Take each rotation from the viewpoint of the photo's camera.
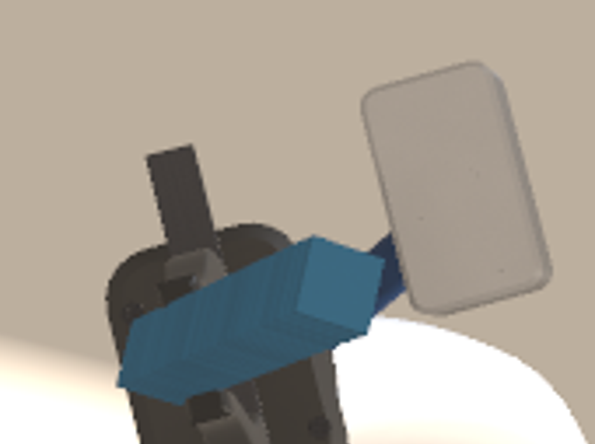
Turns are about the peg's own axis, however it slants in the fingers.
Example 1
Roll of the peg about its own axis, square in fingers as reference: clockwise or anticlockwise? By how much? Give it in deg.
29° clockwise

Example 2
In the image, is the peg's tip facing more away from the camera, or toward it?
Toward
